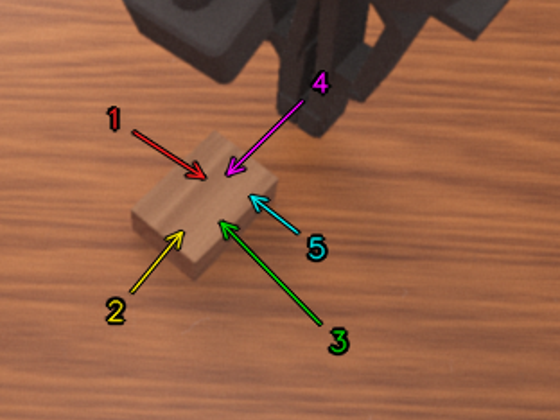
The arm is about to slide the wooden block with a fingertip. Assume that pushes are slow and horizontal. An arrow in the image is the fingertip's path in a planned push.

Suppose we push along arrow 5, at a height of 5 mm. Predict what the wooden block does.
It slides, and turns counterclockwise by about 25° (seen from above).
